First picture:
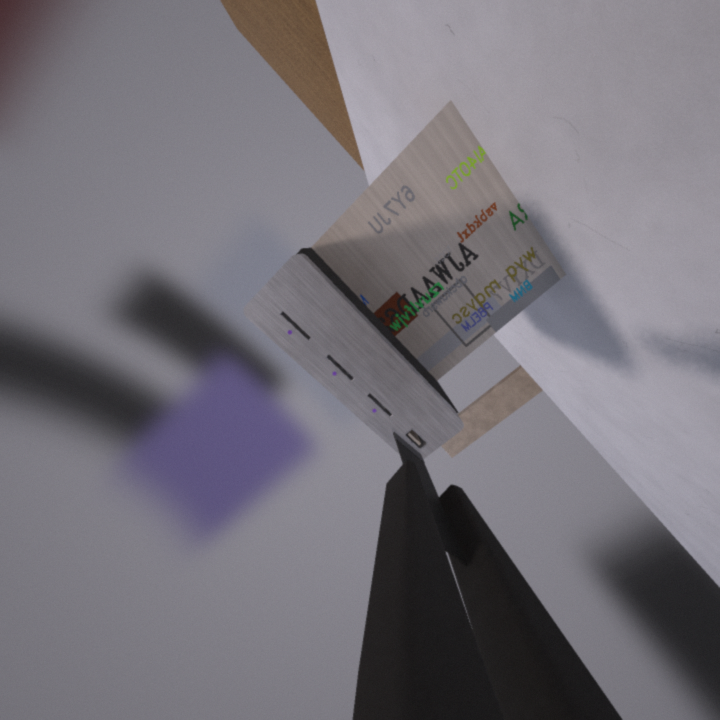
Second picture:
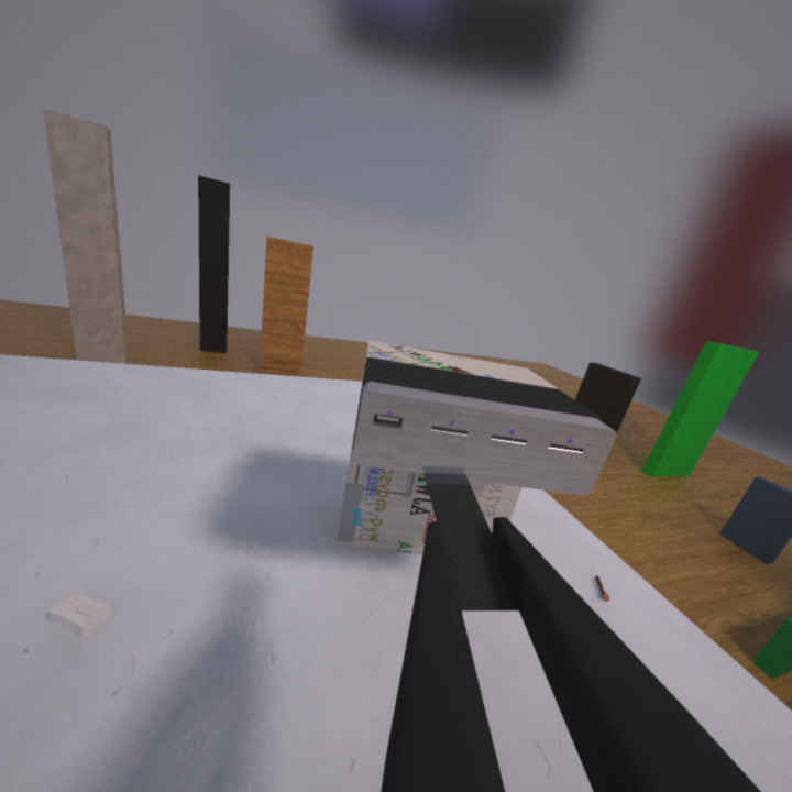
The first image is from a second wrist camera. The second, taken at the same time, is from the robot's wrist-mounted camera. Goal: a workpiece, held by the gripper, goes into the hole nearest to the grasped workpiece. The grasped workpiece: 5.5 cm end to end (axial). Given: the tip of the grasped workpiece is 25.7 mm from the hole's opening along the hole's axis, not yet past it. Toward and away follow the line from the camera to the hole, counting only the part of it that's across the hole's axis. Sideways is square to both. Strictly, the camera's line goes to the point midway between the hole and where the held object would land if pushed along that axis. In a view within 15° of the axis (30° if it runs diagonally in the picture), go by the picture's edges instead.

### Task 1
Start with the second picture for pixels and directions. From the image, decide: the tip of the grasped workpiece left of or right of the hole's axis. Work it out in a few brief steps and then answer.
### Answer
Leading end at (442, 468), hole at (449, 430)
Gap along the axis ≈ 25.7 mm
Pushed straight in, it lands at (432, 437)
Its miss has a component of 18.5 px left
Scale that way ≈ 2.23 px/mm
Offset = 18.5 / 2.23 = 8.3 mm
So: left
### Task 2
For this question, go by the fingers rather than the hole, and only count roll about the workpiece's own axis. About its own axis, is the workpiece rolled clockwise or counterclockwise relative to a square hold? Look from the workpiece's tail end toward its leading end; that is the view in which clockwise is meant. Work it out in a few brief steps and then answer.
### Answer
Across its leading end, its midline runs from (422, 467) to (462, 469)
Square in the fingers, that would run from (421, 470) to (463, 466)
So it's rolled about 10° clockwise
So: clockwise
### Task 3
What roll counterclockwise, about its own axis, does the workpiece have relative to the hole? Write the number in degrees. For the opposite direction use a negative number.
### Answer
+3
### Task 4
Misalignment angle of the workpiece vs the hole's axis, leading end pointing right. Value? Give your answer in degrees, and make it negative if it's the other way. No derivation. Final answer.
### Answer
-1
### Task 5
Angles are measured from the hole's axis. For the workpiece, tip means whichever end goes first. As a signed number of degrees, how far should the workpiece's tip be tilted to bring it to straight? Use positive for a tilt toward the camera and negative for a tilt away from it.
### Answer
-5°
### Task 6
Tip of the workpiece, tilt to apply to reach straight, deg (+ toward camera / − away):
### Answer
-5°
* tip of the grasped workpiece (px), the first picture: (405, 438)
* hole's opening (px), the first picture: (380, 405)
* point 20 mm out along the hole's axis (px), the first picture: (385, 427)
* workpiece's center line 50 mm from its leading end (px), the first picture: (441, 535)
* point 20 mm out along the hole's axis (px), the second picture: (459, 453)
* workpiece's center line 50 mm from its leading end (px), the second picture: (486, 590)
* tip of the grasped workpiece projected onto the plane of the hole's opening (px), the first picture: (396, 408)
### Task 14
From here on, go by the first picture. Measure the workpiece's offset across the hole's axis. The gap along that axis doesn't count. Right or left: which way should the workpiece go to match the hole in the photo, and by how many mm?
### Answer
Left, 7.2 mm
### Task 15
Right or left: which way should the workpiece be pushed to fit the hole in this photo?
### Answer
It should be pushed to the left.
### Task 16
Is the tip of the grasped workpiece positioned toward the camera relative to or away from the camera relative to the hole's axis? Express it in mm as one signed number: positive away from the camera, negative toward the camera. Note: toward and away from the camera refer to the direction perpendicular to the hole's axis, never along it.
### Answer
+4.1
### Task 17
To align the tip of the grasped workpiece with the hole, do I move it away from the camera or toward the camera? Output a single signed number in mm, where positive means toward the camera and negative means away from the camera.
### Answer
+4.1
